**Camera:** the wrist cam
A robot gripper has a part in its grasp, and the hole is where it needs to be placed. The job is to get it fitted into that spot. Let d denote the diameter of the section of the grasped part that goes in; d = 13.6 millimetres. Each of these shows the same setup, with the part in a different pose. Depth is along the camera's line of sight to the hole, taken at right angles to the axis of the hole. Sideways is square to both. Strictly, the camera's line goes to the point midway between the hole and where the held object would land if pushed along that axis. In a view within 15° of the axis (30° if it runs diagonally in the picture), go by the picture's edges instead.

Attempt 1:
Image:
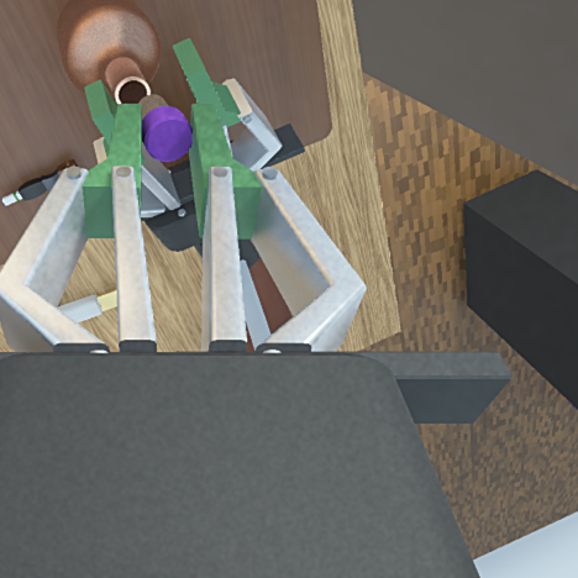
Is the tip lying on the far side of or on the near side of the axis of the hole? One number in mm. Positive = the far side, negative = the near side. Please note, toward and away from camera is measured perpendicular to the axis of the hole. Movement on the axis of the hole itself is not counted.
-0.7
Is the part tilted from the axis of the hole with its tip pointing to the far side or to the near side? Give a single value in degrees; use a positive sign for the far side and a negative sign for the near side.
0

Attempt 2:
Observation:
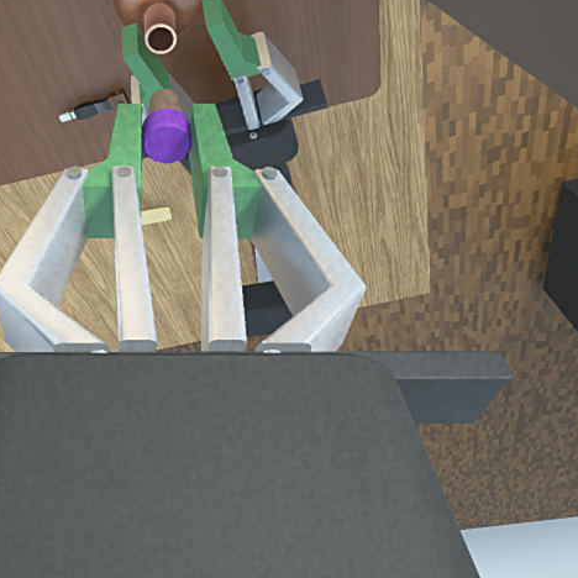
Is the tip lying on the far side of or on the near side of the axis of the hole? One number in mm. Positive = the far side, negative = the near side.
0.0
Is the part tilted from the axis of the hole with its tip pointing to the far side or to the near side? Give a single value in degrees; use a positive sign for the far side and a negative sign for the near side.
0

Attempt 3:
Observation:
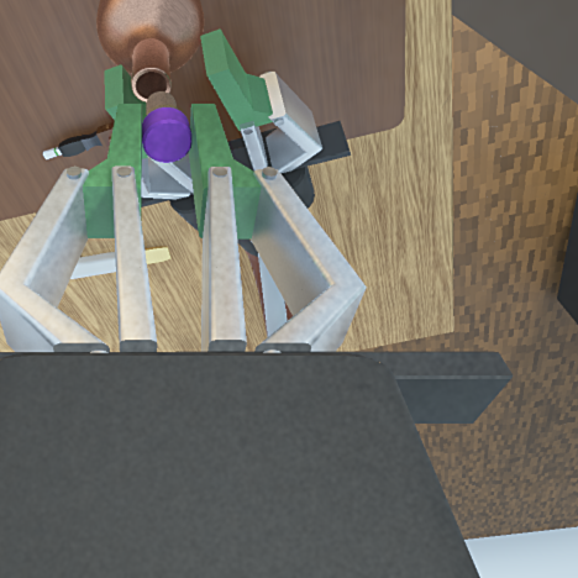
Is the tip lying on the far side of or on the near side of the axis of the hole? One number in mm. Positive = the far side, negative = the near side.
3.6
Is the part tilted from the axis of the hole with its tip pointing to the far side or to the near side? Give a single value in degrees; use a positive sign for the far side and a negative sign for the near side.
4

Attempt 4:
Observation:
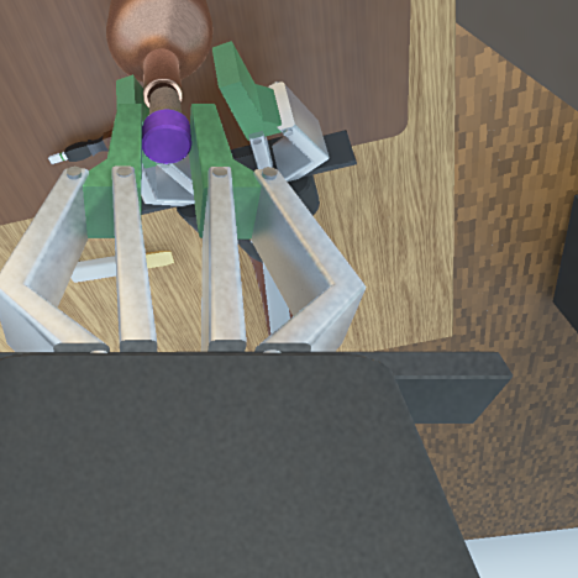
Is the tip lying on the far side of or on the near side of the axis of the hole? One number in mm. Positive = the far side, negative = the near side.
-4.1
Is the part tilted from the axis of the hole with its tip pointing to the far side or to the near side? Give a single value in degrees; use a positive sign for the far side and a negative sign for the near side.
-3

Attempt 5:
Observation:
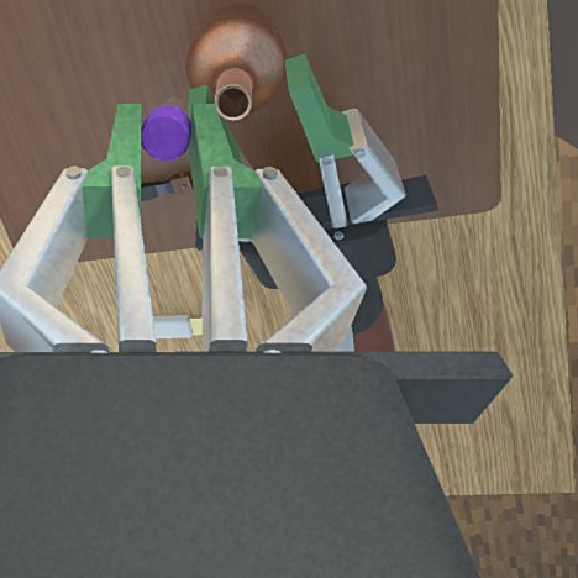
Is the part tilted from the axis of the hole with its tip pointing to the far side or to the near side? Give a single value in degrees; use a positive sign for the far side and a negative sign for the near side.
0

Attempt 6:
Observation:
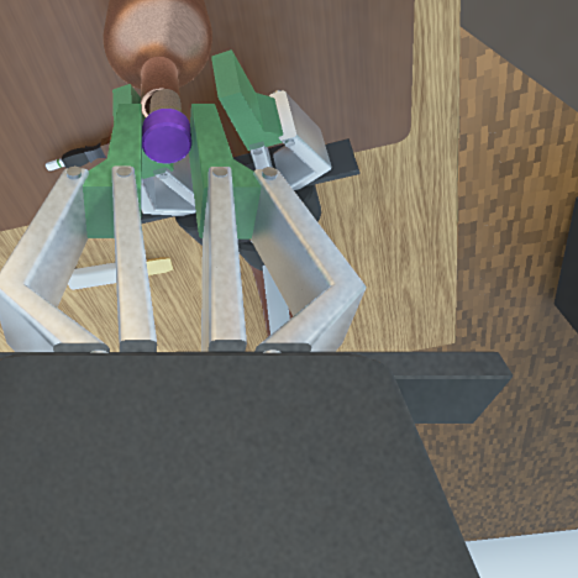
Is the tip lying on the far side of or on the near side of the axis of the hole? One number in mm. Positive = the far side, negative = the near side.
-3.3
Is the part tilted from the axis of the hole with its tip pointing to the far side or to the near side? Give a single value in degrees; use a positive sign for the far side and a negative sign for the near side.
0

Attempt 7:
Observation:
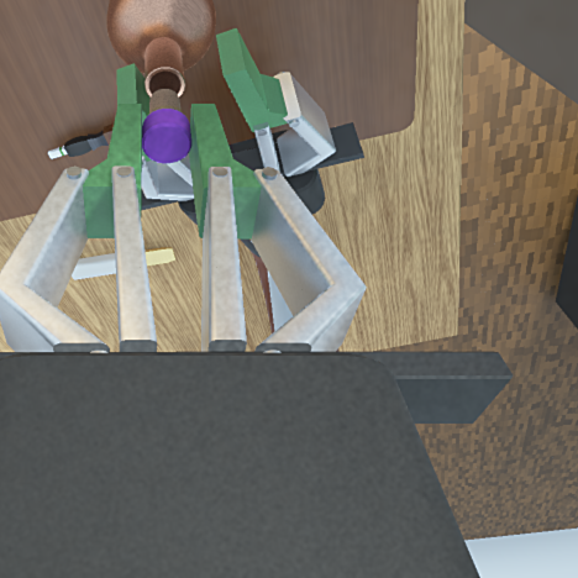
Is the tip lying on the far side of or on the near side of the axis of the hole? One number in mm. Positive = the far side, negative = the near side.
4.2
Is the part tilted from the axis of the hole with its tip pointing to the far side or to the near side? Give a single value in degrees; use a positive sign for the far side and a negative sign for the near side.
0

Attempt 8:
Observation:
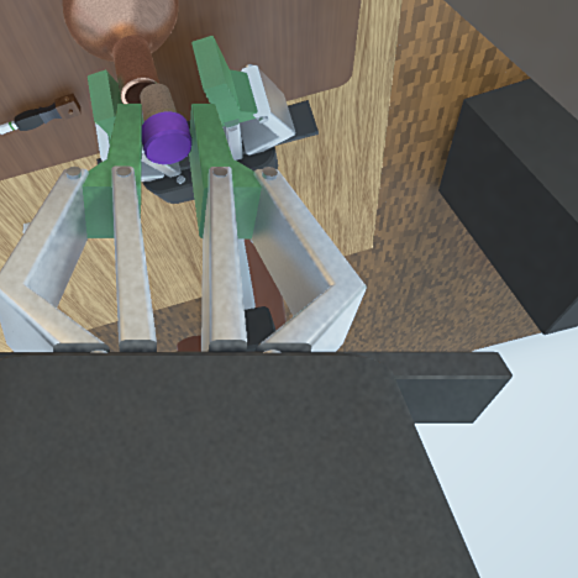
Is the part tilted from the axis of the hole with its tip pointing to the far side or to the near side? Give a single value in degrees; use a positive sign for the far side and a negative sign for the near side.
0
